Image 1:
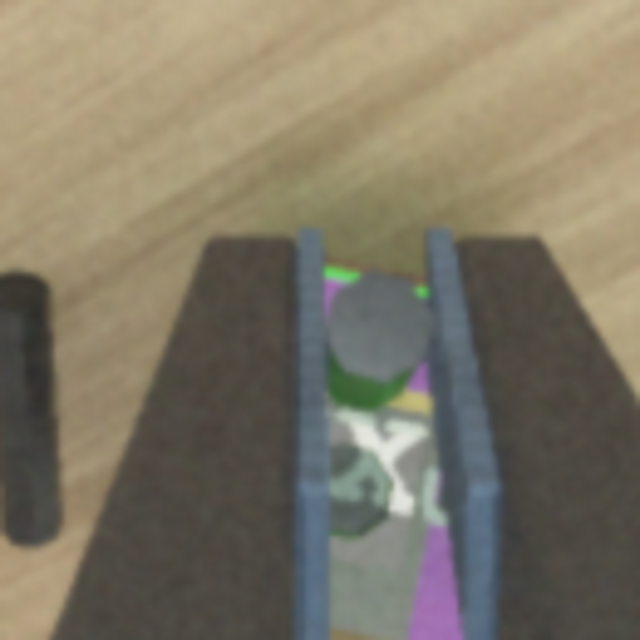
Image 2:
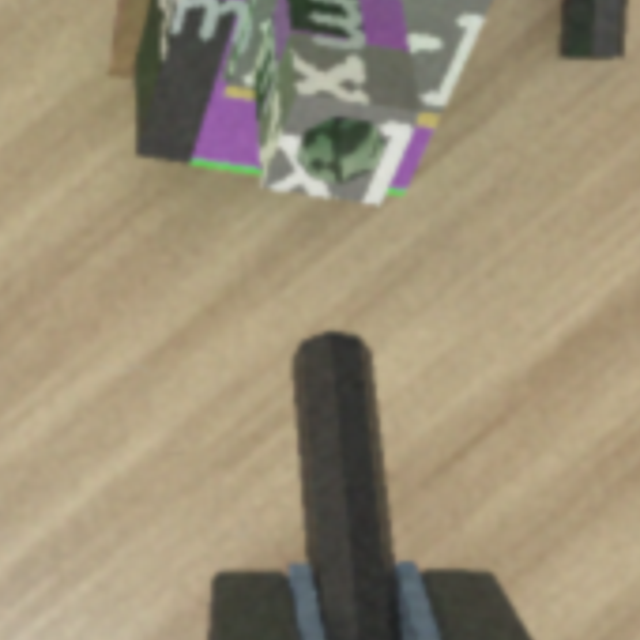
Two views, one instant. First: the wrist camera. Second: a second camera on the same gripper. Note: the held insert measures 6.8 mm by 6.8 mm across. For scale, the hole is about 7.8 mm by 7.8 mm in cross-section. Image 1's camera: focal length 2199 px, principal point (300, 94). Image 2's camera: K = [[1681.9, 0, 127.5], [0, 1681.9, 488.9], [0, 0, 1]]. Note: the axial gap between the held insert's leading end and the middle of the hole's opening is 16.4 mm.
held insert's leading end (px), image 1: (363, 368)
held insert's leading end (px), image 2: (331, 355)
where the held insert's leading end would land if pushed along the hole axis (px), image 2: (317, 227)
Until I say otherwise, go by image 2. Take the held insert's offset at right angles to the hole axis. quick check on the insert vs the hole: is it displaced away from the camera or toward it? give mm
away from the camera, 9 mm
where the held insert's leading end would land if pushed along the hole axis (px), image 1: (360, 377)
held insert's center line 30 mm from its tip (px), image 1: (376, 331)
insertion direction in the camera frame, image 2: [-0.01, -0.80, 0.60]
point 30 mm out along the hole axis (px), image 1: (351, 496)
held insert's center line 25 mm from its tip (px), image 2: (353, 592)
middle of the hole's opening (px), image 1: (346, 491)
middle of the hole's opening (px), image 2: (340, 150)
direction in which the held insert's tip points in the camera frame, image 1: [0.00, 0.20, 0.98]
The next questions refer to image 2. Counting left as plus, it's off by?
3 mm
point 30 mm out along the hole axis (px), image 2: (372, 402)
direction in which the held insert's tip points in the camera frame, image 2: [0.00, -0.82, 0.57]
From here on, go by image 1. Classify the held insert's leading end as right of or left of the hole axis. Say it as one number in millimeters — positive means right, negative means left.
+1
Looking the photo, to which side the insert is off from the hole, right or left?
Right
